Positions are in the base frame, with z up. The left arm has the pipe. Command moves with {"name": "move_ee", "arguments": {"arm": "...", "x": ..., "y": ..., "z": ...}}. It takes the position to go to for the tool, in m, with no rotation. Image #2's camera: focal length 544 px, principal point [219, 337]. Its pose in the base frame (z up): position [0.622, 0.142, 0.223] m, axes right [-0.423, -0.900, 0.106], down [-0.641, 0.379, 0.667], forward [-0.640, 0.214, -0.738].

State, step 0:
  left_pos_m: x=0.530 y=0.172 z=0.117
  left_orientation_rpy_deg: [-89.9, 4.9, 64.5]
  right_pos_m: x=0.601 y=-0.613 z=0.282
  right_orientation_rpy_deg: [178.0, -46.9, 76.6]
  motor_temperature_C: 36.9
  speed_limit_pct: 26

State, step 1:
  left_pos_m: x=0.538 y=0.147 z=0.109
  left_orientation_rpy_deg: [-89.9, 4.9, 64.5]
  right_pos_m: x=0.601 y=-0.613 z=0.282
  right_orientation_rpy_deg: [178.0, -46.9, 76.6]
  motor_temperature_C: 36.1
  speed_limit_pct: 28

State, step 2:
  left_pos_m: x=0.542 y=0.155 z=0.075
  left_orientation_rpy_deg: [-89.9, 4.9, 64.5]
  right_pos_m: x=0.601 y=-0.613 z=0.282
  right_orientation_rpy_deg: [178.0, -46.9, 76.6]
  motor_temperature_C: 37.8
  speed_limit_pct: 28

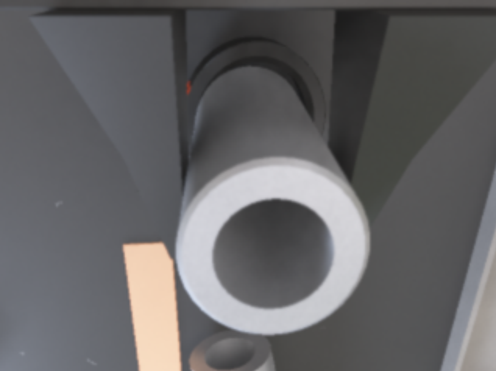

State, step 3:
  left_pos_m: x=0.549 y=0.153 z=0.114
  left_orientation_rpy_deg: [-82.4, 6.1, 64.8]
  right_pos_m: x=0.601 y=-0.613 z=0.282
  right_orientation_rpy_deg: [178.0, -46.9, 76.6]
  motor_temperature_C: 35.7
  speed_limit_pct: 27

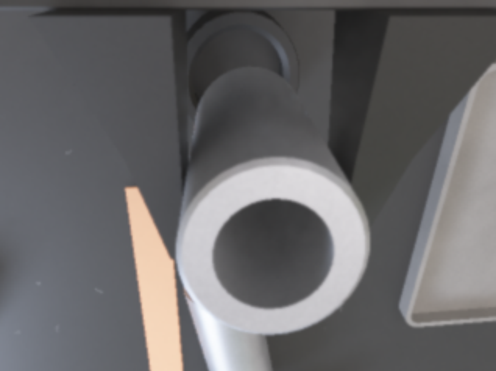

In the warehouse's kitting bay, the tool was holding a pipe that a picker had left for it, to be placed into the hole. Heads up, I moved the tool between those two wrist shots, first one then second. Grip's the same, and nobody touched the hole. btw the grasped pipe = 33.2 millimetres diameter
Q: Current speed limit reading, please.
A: 27%
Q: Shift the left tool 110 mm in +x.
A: {"name": "move_ee", "arguments": {"arm": "left", "x": 0.659, "y": 0.153, "z": 0.114}}
